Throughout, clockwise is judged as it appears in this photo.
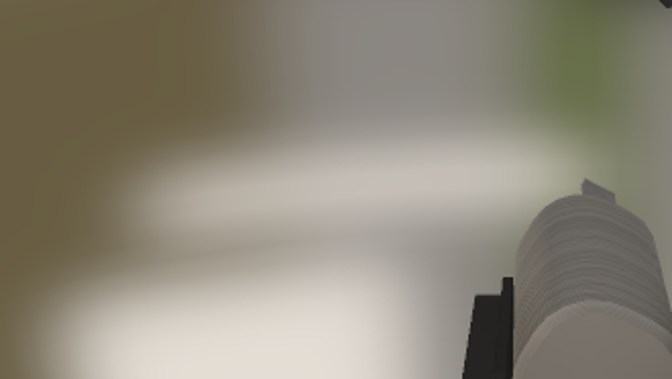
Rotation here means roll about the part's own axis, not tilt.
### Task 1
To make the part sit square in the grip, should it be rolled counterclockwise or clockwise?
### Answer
Counterclockwise
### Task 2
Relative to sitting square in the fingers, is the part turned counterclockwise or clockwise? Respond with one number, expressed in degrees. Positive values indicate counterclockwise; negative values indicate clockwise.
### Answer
-30
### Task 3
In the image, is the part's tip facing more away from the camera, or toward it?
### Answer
Away
